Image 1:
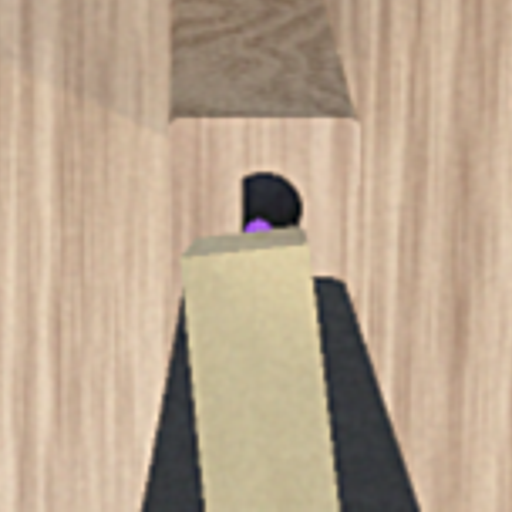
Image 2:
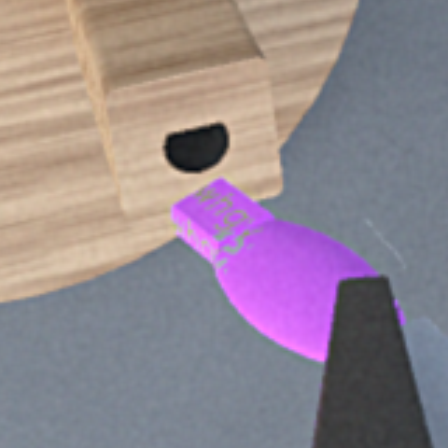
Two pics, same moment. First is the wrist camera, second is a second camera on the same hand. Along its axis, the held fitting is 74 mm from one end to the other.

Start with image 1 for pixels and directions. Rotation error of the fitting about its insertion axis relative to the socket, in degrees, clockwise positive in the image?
-6
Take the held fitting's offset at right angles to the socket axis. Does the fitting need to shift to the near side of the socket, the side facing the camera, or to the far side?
near
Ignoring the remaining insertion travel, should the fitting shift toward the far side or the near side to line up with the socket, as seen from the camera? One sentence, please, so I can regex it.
It should shift toward the near side.
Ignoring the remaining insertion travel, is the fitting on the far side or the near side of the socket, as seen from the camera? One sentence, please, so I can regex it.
It is on the far side.
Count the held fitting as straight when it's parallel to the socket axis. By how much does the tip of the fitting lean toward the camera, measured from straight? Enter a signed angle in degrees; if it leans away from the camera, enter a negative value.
-20°
